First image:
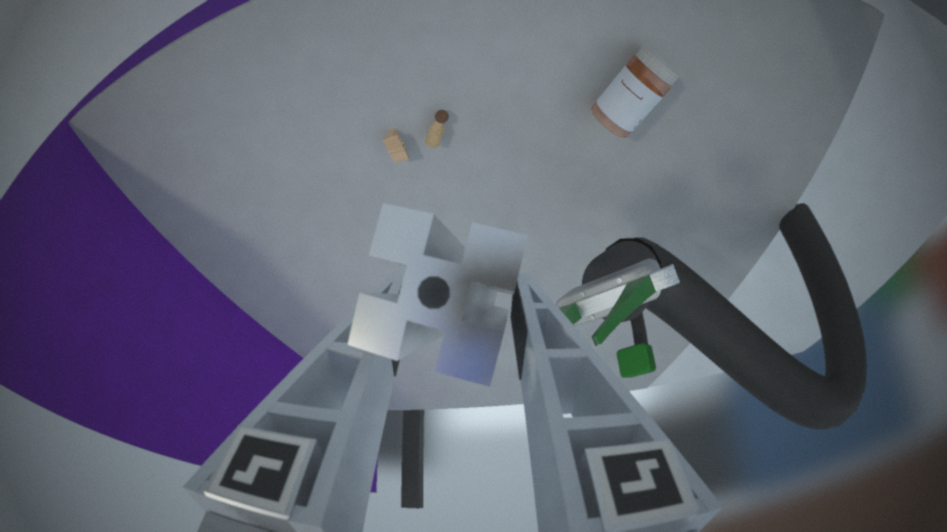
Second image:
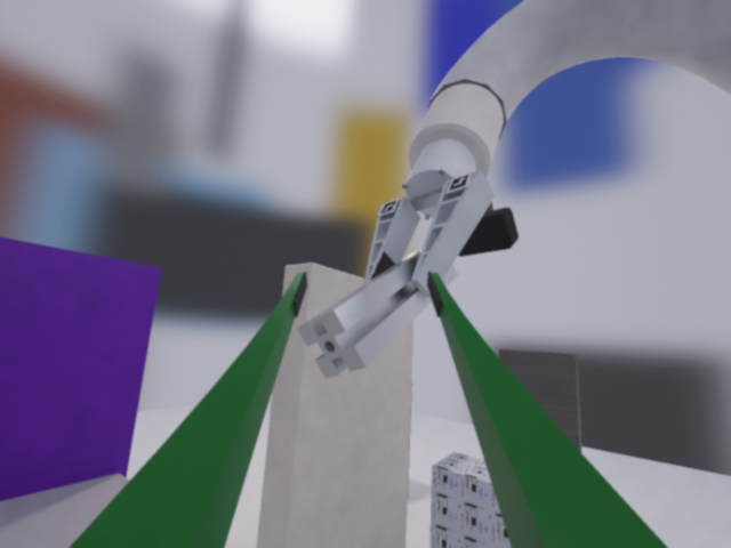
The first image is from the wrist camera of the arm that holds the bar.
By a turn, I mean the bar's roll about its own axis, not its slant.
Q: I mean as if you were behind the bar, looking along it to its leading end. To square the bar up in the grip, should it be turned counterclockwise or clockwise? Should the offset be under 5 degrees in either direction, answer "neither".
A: Counterclockwise
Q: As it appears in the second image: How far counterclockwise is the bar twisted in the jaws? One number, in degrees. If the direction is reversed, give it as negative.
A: 13
